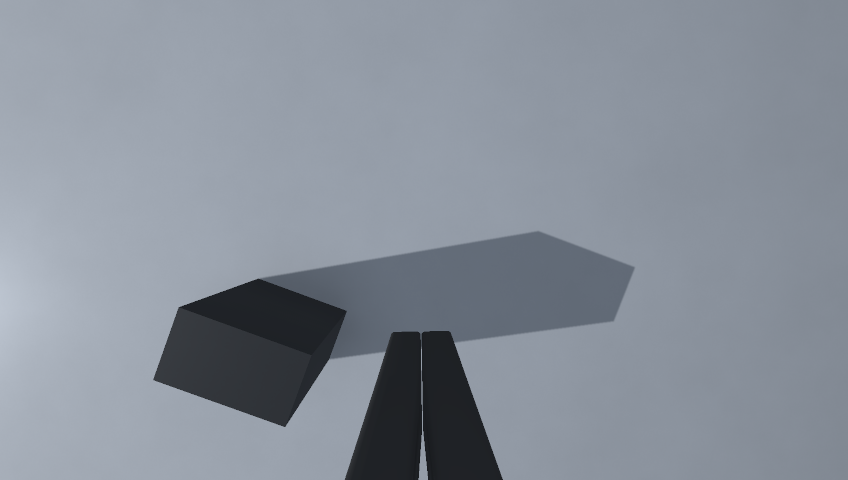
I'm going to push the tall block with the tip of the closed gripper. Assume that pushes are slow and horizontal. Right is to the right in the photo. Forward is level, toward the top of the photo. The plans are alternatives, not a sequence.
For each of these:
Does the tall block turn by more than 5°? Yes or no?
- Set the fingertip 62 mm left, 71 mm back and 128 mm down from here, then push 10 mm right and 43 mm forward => Yes
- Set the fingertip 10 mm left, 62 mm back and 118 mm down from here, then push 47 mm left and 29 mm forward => No
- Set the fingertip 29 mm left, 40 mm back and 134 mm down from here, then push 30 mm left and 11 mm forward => No
